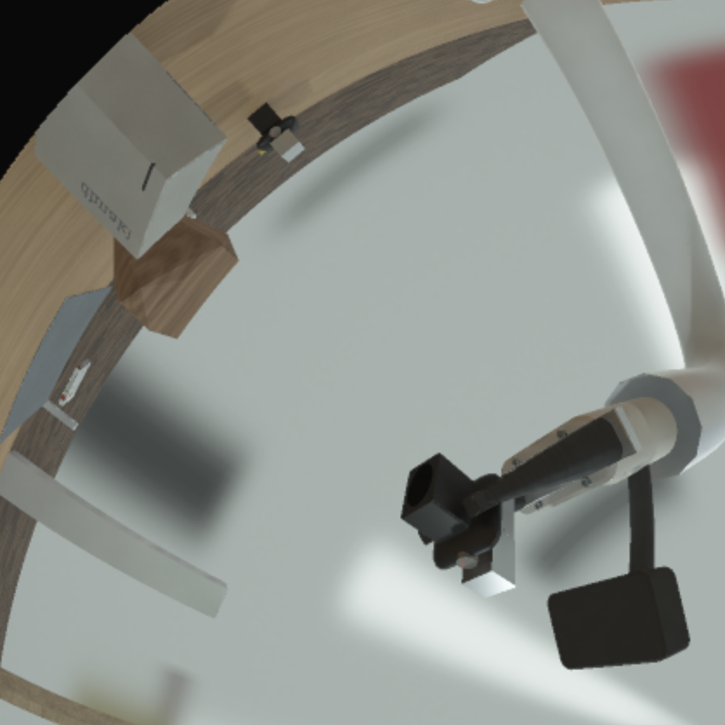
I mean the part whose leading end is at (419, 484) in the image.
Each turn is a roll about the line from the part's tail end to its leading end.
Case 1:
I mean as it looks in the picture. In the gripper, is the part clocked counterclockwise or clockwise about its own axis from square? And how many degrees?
counterclockwise, 15°
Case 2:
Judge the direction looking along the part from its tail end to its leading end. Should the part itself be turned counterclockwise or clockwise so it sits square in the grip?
counterclockwise
